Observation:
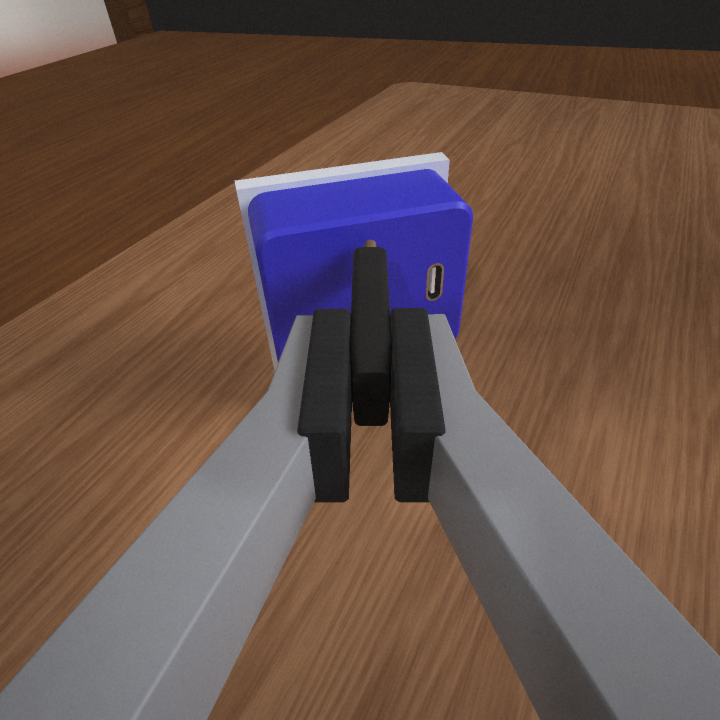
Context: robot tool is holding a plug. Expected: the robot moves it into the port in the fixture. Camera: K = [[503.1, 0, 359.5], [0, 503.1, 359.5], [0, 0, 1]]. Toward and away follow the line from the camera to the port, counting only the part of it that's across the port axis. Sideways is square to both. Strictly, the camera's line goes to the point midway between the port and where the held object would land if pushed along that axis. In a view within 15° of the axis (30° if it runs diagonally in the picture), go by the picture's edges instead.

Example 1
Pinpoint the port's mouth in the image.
(434, 282)
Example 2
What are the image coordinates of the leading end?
(370, 258)
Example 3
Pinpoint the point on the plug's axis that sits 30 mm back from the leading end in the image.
(370, 357)
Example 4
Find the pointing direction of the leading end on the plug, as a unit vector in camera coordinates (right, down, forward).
[0.01, -0.66, 0.75]
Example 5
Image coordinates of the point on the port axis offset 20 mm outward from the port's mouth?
(472, 338)
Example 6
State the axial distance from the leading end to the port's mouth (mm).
2.2 mm
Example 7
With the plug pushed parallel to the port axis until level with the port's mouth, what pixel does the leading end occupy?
(367, 252)
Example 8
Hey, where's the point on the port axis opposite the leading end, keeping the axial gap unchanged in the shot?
(438, 287)
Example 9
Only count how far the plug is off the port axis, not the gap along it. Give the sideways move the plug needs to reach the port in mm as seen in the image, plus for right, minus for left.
+8.8 mm
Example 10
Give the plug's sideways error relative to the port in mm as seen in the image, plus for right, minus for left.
-8.8 mm
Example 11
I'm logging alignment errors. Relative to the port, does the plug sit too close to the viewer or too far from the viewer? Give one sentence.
It sits too close to the viewer.
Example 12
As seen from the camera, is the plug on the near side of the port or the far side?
near
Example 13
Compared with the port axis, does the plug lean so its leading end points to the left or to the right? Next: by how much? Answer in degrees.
Right, 13°
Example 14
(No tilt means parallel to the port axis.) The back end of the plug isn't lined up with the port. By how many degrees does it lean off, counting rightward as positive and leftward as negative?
-13°
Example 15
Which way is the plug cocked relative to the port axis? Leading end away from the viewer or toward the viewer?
Away
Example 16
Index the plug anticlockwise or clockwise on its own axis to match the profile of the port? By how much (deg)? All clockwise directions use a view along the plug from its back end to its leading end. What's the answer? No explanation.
Anticlockwise, 1°
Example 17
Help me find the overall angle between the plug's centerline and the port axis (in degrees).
15°
